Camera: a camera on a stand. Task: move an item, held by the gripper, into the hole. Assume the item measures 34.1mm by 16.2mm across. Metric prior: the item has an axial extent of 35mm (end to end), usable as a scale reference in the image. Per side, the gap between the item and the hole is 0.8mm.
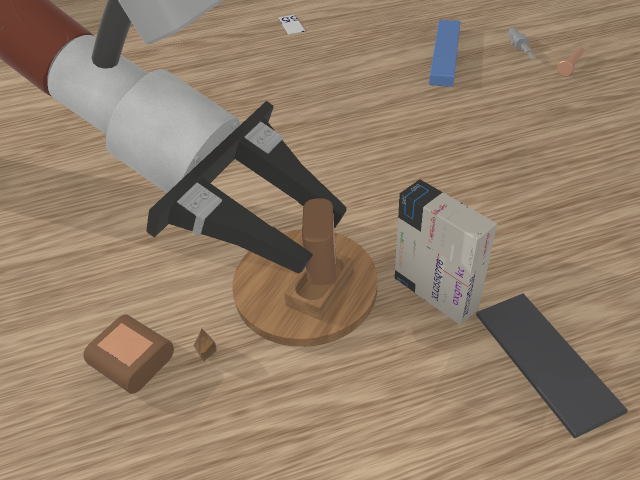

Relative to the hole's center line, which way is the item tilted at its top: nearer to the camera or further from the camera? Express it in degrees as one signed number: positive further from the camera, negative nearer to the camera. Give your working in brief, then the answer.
Leading end at x=321, y=263
30 mm back along its center line: x=318, y=225
If it were straight, that would be at x=319, y=226
The difference has a component of 0.5 px further from the camera
At about 1.28 px/mm, that's 0.5 / 1.28 = 0.4 mm
Its top leans asin(0.4 / 30) = 1° that way, so its leading end points nearer to the camera
Final answer: 1
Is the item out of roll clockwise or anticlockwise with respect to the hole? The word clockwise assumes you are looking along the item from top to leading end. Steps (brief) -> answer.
Across its leading end, its midline runs from x=308, y=264 to x=334, y=263
Matched to the hole, that would run from x=310, y=259 to x=333, y=267
So it's rolled about 28° anticlockwise
Final answer: anticlockwise
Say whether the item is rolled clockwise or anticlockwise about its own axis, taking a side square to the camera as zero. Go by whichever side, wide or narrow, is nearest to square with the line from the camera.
clockwise
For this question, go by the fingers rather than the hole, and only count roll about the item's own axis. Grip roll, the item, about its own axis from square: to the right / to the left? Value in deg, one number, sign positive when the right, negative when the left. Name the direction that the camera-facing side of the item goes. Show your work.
Across its leading end, its midline runs from x=308, y=264 to x=334, y=263
Square in the fingers, that would run from x=310, y=259 to x=333, y=267
So it's rolled about 28° to the right
Final answer: 28
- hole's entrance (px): x=319, y=276
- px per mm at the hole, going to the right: 1.7
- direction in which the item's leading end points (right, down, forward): [0.07, 0.71, 0.70]
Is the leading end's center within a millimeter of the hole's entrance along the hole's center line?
no
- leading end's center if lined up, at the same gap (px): x=319, y=266
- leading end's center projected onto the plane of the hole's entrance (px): x=322, y=273
